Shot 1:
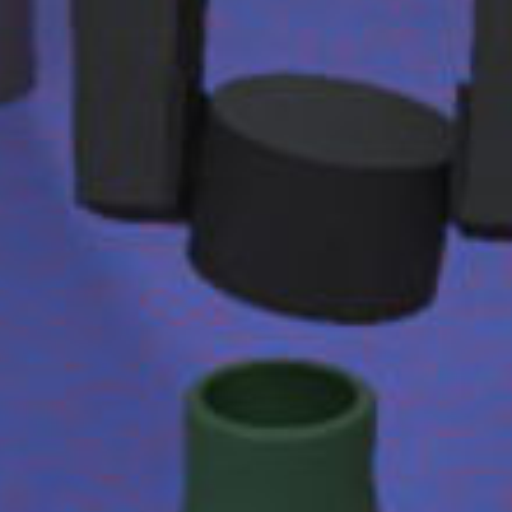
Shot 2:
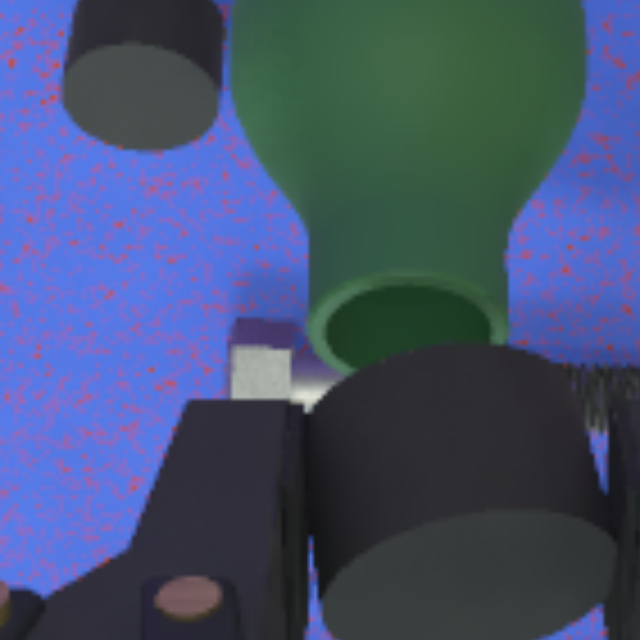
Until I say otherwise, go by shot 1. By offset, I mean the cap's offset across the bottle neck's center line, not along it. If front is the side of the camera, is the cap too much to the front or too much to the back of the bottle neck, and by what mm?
Too much to the back, 3.0 mm.
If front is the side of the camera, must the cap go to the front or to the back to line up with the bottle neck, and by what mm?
To the front, 3.0 mm.
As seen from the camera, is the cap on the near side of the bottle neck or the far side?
far
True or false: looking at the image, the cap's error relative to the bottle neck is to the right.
True
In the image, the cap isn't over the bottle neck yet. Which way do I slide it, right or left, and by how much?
Left, 3.2 mm
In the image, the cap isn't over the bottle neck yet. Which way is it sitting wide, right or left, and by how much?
Right, 3.2 mm
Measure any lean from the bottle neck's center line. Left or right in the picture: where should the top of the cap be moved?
Left
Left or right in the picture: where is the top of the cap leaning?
Right
